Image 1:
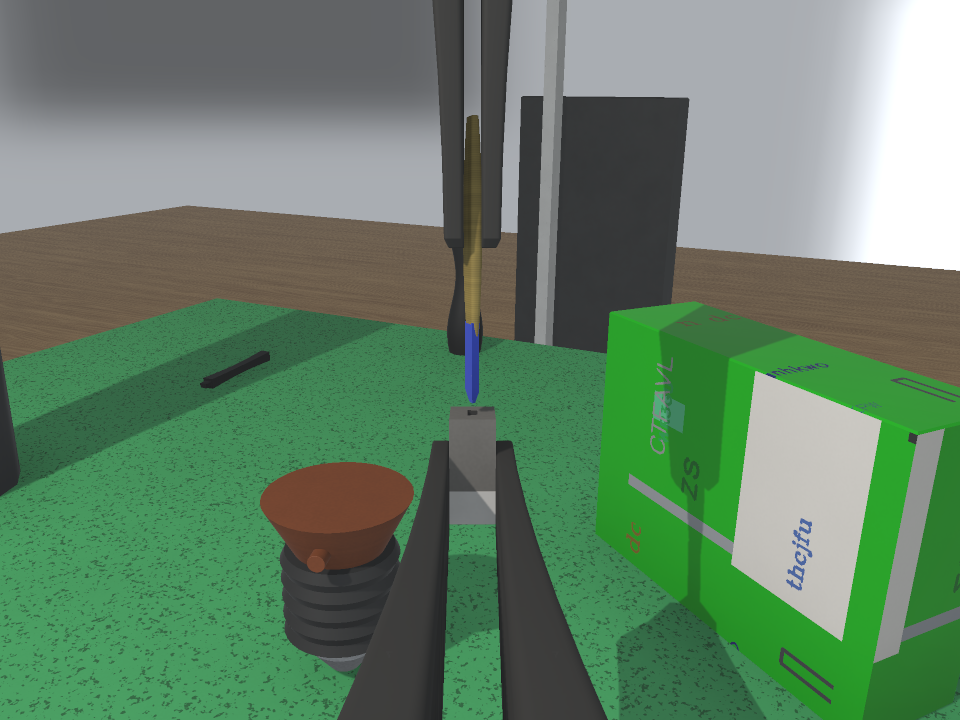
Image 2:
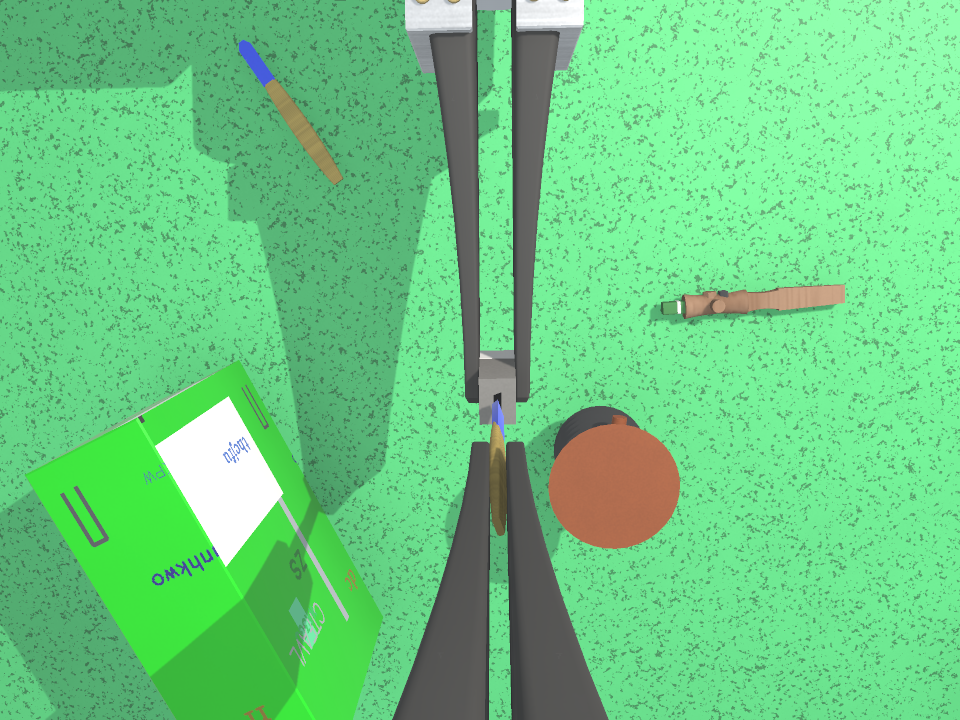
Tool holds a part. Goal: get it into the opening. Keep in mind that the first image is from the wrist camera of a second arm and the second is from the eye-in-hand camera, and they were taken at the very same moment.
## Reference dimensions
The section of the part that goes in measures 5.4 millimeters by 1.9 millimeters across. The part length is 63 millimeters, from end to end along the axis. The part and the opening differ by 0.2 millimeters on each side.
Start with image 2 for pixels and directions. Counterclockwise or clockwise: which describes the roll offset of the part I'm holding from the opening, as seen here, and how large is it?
Counterclockwise, 18°.
